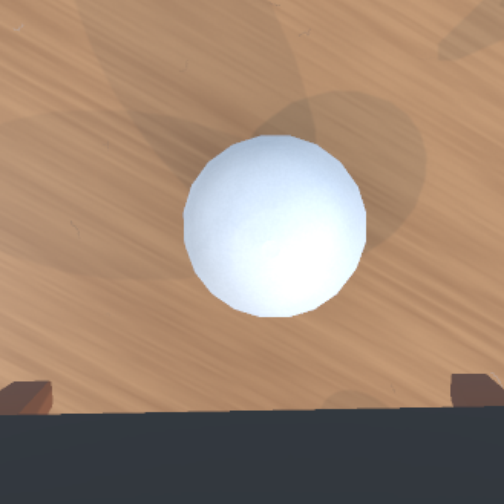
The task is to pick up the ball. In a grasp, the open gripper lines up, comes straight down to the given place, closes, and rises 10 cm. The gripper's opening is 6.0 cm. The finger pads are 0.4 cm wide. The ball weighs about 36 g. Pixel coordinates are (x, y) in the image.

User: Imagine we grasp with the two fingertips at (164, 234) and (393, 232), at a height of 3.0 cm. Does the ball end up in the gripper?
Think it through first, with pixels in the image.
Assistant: Way in: clear.
The fingers overlap it by 1.8 cm from their tips.
Width at the pads: 4.6 cm
Once gripped, the pads press on it about 10° from head-on.
Weight: about 36 g
Center of mass: (275, 226), 0.2 cm horizontally from the middle of where it's gripped
The pads can hold that.
Answer: Yes.
